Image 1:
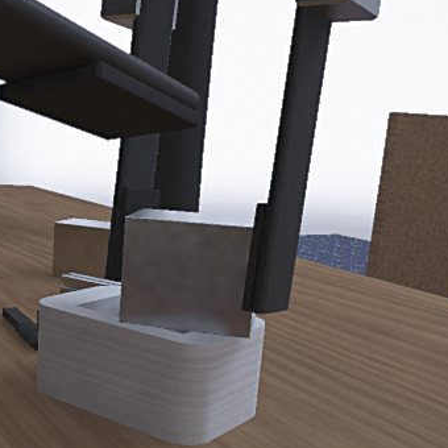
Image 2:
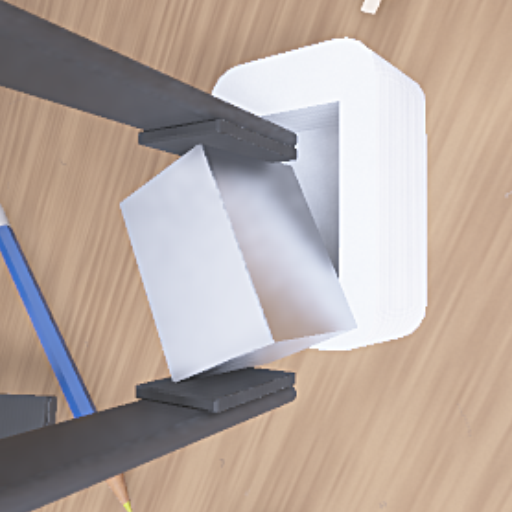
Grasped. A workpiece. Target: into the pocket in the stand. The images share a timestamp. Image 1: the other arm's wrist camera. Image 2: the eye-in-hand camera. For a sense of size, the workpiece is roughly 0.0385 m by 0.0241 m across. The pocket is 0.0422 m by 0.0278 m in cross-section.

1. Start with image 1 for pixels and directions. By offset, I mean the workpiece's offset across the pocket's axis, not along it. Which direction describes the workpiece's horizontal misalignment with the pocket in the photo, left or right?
Right

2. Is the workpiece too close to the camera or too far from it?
Too close

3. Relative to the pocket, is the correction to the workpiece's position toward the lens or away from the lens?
Away from the lens

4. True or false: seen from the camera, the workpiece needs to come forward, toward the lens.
False
